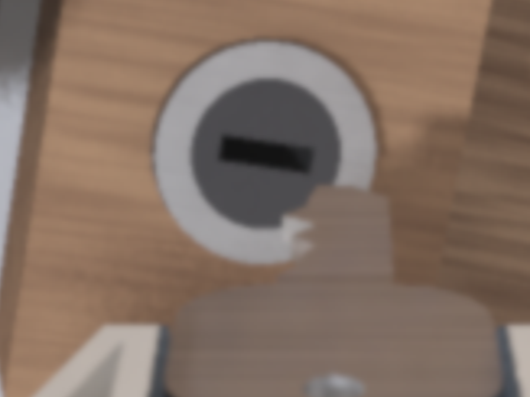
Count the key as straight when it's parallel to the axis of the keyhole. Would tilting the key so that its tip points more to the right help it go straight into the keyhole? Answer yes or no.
no
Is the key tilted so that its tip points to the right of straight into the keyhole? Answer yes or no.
yes
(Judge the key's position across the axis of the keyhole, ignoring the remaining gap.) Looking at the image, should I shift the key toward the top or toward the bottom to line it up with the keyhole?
Shift it toward the bottom of the image.
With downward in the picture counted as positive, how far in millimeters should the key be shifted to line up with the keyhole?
+1.6 mm
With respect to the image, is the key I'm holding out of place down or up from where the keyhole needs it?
up
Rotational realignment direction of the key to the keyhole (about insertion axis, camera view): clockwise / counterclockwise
clockwise
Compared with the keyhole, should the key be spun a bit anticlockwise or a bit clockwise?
clockwise
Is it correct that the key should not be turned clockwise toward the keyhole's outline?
No
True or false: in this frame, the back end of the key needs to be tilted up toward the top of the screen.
True
